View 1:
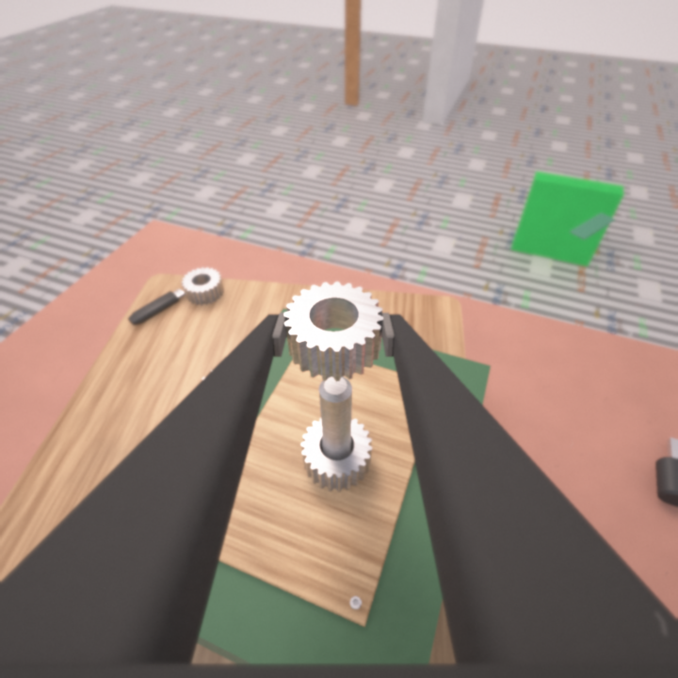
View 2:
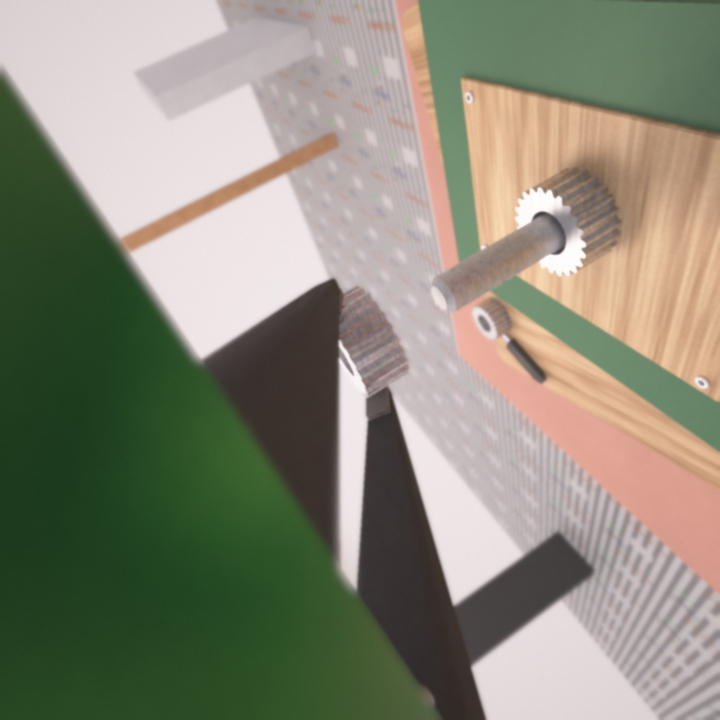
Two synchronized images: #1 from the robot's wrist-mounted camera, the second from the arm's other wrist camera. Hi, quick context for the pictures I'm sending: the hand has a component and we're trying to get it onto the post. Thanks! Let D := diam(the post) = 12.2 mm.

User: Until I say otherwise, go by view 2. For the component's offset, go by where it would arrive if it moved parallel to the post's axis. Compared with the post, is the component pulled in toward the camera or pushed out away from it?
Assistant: Pushed out
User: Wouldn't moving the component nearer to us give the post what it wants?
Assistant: Yes
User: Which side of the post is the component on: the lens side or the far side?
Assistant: the far side
